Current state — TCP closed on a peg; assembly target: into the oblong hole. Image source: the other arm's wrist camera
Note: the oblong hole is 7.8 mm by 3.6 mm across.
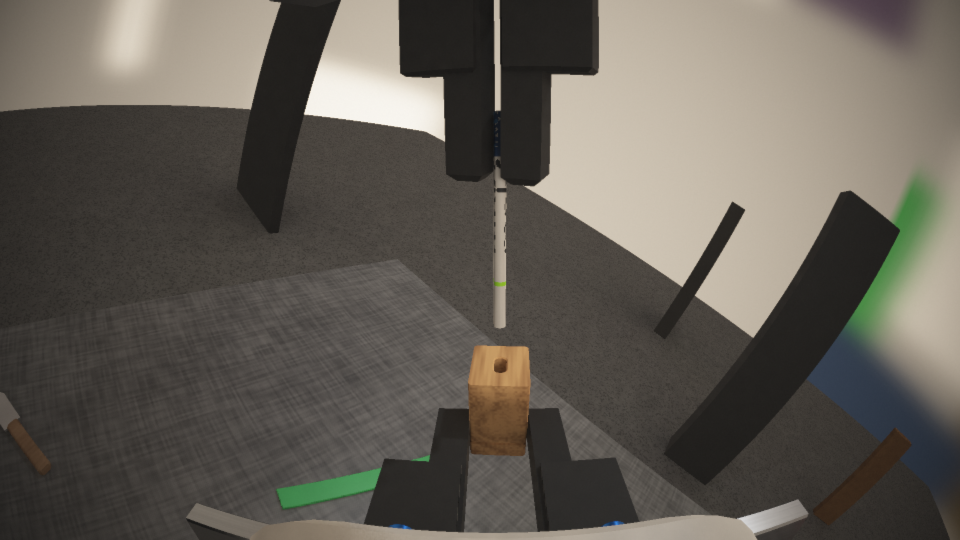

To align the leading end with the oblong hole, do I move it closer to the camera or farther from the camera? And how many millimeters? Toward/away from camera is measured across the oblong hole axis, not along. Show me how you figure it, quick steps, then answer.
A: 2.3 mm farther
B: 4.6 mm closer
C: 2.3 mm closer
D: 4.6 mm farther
Leading end at (499, 323), oblong hole at (500, 364)
Gap along the axis ≈ 15.8 mm
Pushed straight in, it lands at (498, 373)
Its miss has a component of 9.0 px closer to the camera
Scale that way ≈ 1.96 px/mm
Offset = 9.0 / 1.96 = 4.6 mm
=> D
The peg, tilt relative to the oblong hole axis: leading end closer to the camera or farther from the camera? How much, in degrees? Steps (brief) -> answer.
If it were straight, the peg would be seen about 63° from end-on
It's seen about 70° from end-on
Its back end leans 70 - 63 = 7° farther from the camera, so its leading end points closer to the camera
=> Closer, 7°
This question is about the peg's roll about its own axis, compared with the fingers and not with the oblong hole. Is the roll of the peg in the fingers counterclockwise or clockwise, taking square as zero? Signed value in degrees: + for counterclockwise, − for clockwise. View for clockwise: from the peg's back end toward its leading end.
22
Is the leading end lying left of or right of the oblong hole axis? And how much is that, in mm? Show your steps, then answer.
Leading end at (499, 323), oblong hole at (500, 364)
Gap along the axis ≈ 15.8 mm
Pushed straight in, it lands at (498, 373)
Its miss has a component of 1.6 px left
Scale that way ≈ 3.53 px/mm
Offset = 1.6 / 3.53 = 0.5 mm
=> Left, 0.5 mm
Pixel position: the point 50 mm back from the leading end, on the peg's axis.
(499, 125)
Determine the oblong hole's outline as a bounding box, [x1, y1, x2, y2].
[493, 357, 506, 372]
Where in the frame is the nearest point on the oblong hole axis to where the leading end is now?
(501, 315)
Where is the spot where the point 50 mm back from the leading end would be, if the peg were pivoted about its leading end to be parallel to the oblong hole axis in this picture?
(499, 123)
